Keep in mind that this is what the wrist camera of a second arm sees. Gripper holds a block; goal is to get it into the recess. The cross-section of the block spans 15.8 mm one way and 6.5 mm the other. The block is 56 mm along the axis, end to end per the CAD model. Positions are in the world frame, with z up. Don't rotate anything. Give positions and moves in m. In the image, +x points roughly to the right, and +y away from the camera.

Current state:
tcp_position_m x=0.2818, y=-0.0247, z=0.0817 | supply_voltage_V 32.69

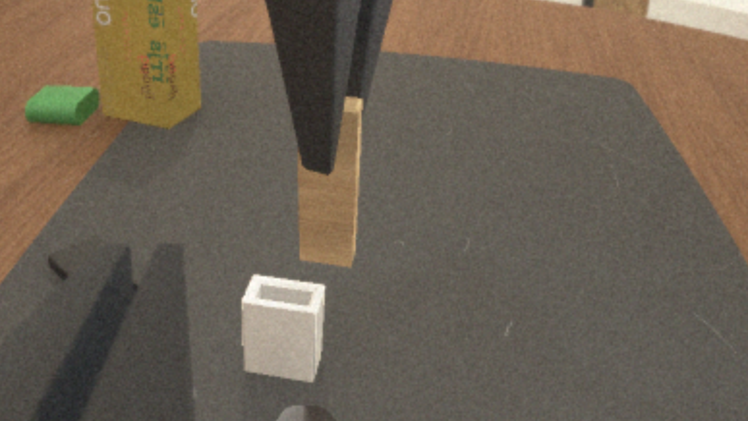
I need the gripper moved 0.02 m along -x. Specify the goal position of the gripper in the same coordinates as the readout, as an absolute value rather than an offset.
x=0.2618, y=-0.0247, z=0.0817
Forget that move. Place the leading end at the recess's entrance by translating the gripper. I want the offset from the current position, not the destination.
x=-0.0130, y=0.0017, z=-0.0151
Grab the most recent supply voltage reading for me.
32.69 V
